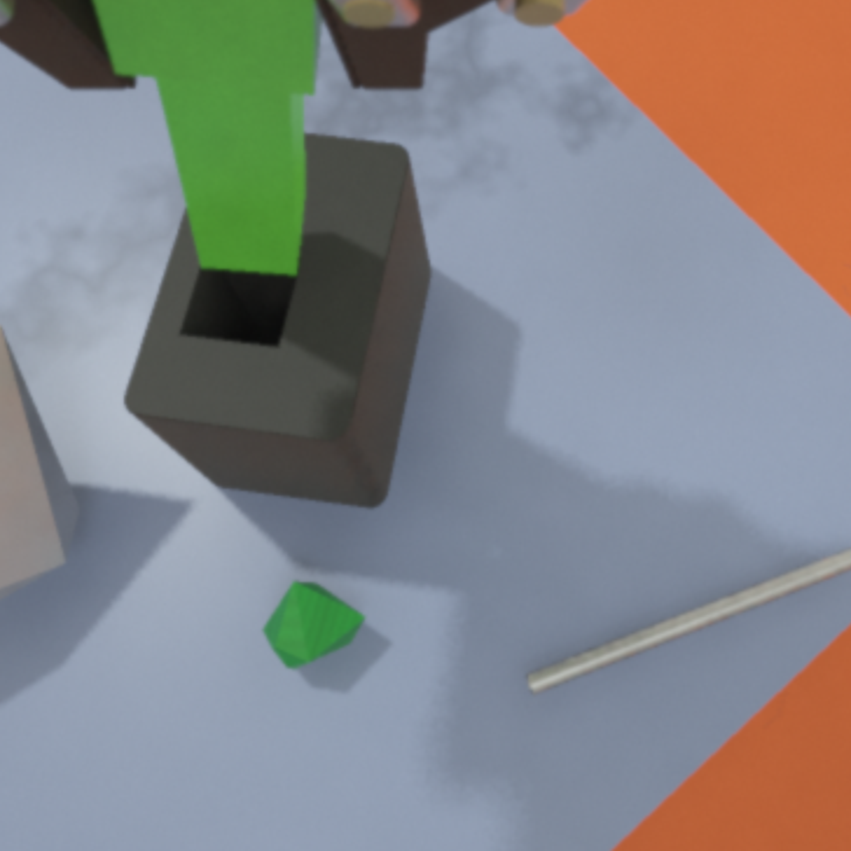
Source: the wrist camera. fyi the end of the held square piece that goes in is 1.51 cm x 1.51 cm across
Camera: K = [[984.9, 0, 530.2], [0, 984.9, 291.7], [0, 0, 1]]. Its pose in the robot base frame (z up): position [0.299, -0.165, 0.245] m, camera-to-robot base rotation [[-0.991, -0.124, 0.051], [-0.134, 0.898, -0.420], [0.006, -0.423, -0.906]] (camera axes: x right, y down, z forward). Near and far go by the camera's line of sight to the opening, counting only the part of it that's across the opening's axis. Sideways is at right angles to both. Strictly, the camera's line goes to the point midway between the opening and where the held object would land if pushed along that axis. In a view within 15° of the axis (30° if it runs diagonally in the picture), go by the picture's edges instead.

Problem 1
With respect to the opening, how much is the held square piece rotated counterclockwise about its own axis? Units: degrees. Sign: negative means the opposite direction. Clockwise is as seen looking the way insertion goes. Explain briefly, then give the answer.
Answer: Across its lower end, its midline runs from [207, 225] to [301, 233]
Matched to the opening, that would run from [208, 219] to [300, 239]
So it's rolled about 8° counterclockwise
So: 8
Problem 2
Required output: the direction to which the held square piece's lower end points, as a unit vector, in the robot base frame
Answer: [0.19, 0.01, -0.98]
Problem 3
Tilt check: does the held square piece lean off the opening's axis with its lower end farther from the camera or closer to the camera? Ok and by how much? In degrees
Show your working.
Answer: Lower end at [254, 229]
50 mm back along its center line: [232, 40]
If it were straight, that would be at [150, 28]
The difference has a component of 39.3 px closer to the camera
At about 6.61 px/mm, that's 39.3 / 6.61 = 5.9 mm
Its top leans asin(5.9 / 50) = 7° that way, so its lower end points farther from the camera
So: 7° farther
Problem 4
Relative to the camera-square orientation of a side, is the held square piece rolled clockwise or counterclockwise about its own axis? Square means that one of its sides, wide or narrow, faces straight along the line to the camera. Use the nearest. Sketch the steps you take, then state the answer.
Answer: Across its lower end, its midline runs from [207, 225] to [301, 233]
Square to the camera, that would run from [206, 234] to [300, 225]
So it's rolled about 12° clockwise
So: clockwise
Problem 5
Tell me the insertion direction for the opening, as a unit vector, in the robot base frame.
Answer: [0.00, 0.00, -1.00]
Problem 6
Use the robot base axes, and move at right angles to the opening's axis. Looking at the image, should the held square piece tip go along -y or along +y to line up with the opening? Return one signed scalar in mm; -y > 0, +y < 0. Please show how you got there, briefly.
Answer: Move right ≈ -7.1 mm, along [-0.77, -0.64, 0.00]
Move farther from the camera ≈ -4.4 mm, along [0.64, -0.77, 0.00]
y: -7.1 × -0.64 + -4.4 × -0.77 = 7.9 mm
So: -7.9
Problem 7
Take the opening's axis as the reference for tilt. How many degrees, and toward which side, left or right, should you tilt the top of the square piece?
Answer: 9 degrees, left
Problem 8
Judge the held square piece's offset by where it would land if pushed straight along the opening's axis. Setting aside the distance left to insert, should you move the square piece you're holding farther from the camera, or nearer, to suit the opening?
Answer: Nearer
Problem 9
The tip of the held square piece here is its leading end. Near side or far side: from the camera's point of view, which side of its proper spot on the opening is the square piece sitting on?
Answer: Far side
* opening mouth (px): [241, 295]
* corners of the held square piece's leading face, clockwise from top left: [213, 185], [305, 194], [296, 274], [201, 267]
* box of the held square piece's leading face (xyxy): [201, 185, 305, 274]
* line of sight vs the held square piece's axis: 27°
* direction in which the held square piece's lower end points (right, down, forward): [-0.20, 0.40, 0.90]
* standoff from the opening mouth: 9.7 mm
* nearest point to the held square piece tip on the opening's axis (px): [226, 270]
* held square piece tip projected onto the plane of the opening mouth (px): [268, 256]
